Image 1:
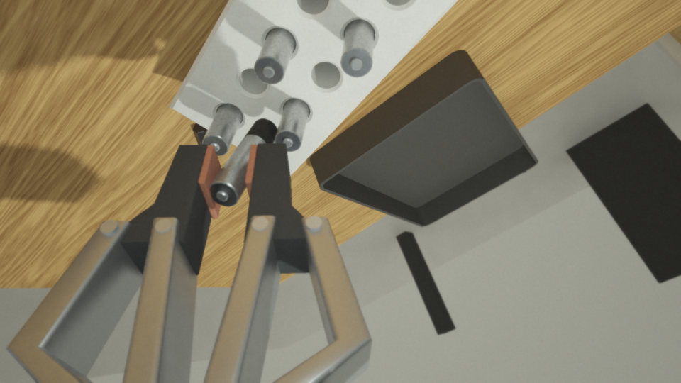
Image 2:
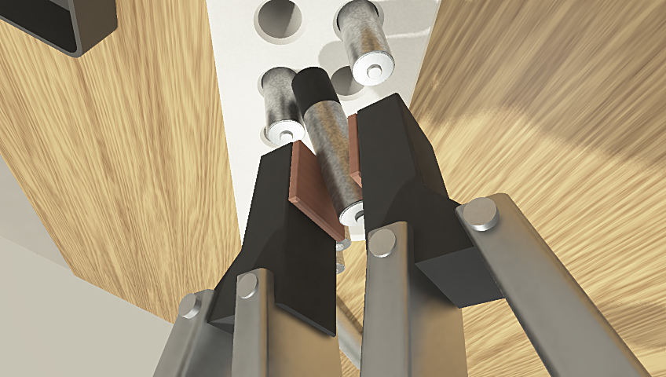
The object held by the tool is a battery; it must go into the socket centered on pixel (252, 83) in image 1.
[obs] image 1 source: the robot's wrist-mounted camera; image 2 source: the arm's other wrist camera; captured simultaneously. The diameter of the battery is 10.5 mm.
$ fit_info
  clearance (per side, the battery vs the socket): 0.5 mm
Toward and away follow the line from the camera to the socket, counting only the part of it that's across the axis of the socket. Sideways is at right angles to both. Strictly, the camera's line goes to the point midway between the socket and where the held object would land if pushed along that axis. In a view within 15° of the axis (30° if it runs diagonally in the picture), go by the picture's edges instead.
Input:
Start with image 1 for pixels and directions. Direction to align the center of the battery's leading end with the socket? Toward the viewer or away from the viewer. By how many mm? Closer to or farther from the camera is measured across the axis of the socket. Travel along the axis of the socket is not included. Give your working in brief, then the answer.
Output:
Image 1: leading end at (265, 129), socket at (252, 83)
Image 2: leading end at (309, 81), socket at (349, 83)
Let g be the gap along the axis, d the offset away from image 1's camera, and s the offset to the right in image 1
s ≈ 11.4 mm
In image 1 it looks 14.5 mm out along the axis: 0.55 g + 0.84 d - 0.05 s = 14.5
In image 2 it looks -3.4 mm out along the axis: 0.65 g - 0.75 d - 0.08 s = -3.4
Solving: g = 9.6 mm, d = 11.6 mm
So: toward, 11.6 mm
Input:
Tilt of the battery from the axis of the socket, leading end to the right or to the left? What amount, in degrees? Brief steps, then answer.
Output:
Leading end at (265, 129)
30 mm back along its center line: (238, 170)
If it were straight, that would be at (248, 178)
The difference has a component of 12.2 px to the left
At about 2.9 px/mm, that's 12.2 / 2.9 = 4.2 mm
Its rear end leans asin(4.2 / 30) = 8° that way, so its leading end points to the right
So: right, 8°
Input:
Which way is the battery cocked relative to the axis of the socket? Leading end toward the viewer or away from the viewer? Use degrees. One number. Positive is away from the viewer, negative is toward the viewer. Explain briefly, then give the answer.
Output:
If it were straight, the battery would be seen about 38° from end-on
It's seen about 35° from end-on
Its rear end leans 38 - 35 = 3° toward the viewer, so its leading end points away from the viewer
So: 3
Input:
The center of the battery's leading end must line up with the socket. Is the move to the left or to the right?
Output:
left
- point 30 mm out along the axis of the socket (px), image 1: (233, 126)
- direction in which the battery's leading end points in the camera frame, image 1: [0.18, -0.60, 0.78]
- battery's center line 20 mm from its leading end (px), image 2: (330, 134)
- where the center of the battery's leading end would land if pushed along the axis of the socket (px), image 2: (306, 59)
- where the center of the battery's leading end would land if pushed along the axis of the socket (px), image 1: (270, 116)
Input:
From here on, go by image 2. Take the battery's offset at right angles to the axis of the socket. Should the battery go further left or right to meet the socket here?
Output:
right
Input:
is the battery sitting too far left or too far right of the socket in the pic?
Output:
too far left
